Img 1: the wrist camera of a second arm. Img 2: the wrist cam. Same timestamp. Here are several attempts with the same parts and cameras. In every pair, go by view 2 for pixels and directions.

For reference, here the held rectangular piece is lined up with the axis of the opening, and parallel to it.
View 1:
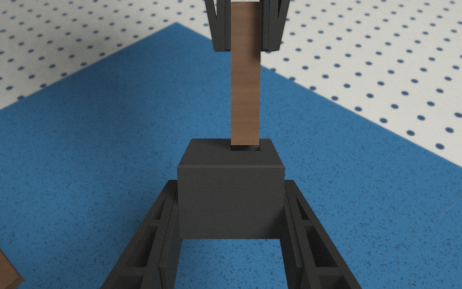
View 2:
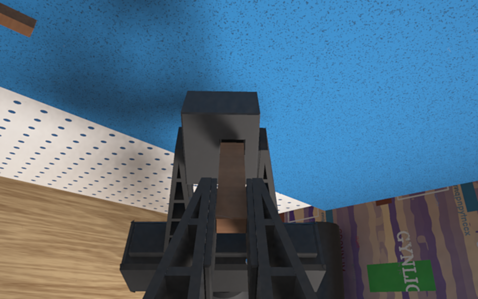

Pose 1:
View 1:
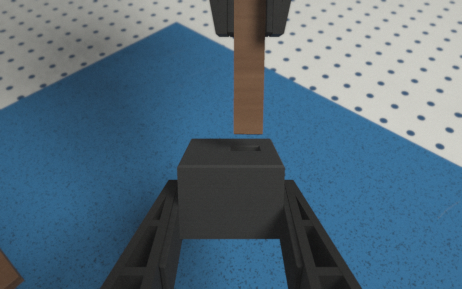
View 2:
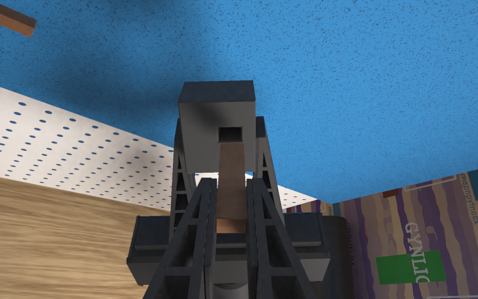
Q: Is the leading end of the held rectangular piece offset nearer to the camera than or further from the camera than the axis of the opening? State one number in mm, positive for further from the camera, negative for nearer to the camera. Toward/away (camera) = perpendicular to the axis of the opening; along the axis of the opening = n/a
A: 3.6

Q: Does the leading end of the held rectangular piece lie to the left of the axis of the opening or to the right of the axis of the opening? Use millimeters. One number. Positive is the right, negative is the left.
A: 1.2

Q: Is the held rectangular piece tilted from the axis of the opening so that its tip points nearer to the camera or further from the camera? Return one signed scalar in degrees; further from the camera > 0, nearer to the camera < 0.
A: 0

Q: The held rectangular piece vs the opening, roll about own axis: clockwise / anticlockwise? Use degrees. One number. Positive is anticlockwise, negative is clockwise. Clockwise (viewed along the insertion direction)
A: -2

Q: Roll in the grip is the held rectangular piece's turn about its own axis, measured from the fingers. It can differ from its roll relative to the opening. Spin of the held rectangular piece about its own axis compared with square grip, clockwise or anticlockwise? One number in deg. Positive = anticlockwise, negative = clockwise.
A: 0
